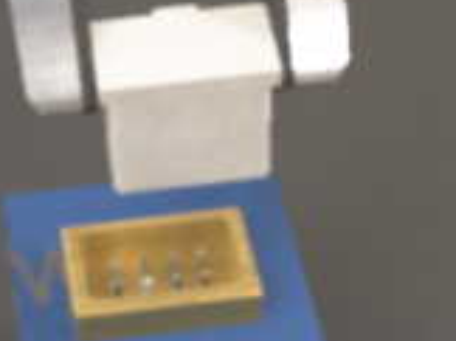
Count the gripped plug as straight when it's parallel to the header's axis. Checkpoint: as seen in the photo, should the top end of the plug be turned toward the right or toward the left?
right
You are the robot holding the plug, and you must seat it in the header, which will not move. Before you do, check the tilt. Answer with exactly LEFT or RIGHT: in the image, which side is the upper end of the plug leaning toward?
LEFT
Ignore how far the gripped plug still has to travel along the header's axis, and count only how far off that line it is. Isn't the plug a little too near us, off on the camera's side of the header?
No
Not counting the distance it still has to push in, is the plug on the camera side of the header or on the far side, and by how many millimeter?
On the far side, 3.9 mm.
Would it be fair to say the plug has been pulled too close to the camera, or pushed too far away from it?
pushed
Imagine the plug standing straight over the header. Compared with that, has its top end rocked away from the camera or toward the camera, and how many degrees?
Toward the camera, 2 degrees.
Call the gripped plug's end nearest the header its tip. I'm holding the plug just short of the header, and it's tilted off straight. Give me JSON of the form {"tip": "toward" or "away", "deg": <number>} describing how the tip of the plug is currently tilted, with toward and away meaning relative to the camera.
{"tip": "away", "deg": 2}
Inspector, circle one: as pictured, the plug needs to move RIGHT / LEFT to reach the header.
Left
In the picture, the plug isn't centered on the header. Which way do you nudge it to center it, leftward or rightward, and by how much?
Leftward, 2.6 mm
